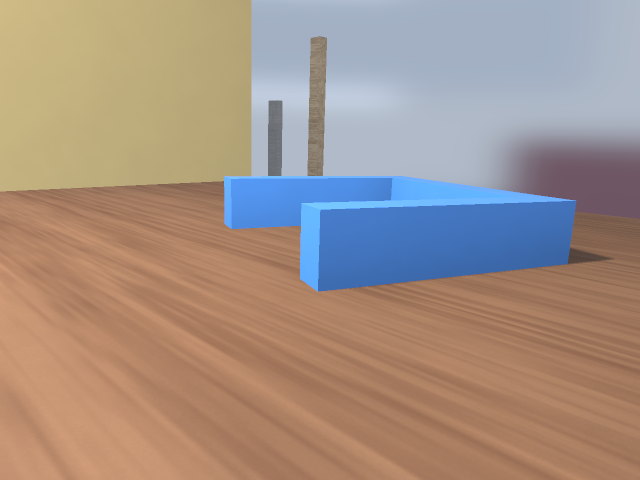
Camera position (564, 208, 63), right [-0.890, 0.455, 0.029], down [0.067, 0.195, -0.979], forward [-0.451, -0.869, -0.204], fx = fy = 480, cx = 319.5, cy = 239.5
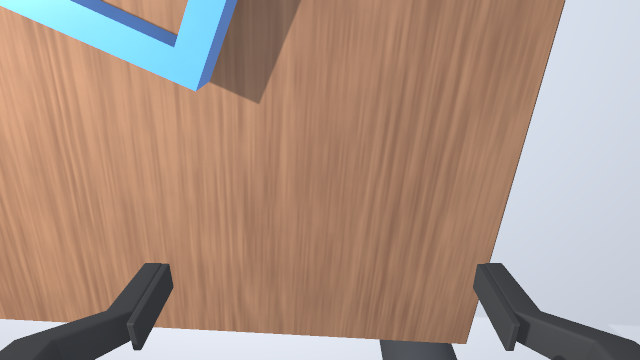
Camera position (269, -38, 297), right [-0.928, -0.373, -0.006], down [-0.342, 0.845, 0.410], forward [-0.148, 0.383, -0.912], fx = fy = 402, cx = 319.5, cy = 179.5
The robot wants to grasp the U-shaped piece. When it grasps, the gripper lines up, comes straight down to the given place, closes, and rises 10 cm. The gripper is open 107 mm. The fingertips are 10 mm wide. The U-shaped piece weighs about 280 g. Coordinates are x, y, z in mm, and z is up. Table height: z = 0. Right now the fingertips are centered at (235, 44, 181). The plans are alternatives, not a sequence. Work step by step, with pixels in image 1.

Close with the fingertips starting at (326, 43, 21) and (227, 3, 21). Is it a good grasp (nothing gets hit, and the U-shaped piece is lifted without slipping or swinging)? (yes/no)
Open fingertips: (571, 226) and (611, 208)
Their height above the table: 21 mm
Way in: a finger hits the U-shaped piece at (573, 201).
Answer: no

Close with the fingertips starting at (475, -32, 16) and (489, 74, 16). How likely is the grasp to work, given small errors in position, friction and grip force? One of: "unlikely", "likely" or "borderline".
Open fingertips: (261, 227) and (332, 284)
Their height above the table: 16 mm
Way in: clear.
Between the pads: nothing. They close 2 mm to the side of it.
Answer: unlikely

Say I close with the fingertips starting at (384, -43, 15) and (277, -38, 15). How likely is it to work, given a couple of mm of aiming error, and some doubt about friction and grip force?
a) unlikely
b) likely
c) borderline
Open fingertips: (389, 217) and (513, 211)
Their height above the table: 15 mm
Way in: clear.
The fingers overlap it by 20 mm from their tips.
Width at the pads: 19 mm
Once gripped, the pads press on it head-on.
Weight: about 280 g
Center of mass: (398, 213), 47 mm horizontally from the middle of where it's gripped
The pads can hold that.
Answer: b

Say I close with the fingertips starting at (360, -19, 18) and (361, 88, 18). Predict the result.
Open fingertips: (443, 216) and (612, 255)
Their height above the table: 18 mm
Way in: clear.
The fingers overlap it by 17 mm from their tips.
Width at the pads: 20 mm
Once gripped, the pads press on it head-on.
Weight: about 280 g
Center of mass: (398, 213), 78 mm horizontally from the middle of where it's gripped
The pads can hold that.
Answer: It's held firmly, and lifts cleanly.

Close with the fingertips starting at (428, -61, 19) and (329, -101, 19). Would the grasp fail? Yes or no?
Open fingertips: (315, 210) and (403, 198)
Their height above the table: 19 mm
Way in: a finger hits the U-shaped piece at (401, 178).
Answer: Yes

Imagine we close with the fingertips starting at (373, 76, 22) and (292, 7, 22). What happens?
Open fingertips: (569, 243) and (554, 212)
Their height above the table: 22 mm
Way in: clear.
The fingers overlap it by 13 mm from their tips.
They meet a corner or a slope.
That's too steep for friction to hold.
Answer: It slips out as the fingers close.
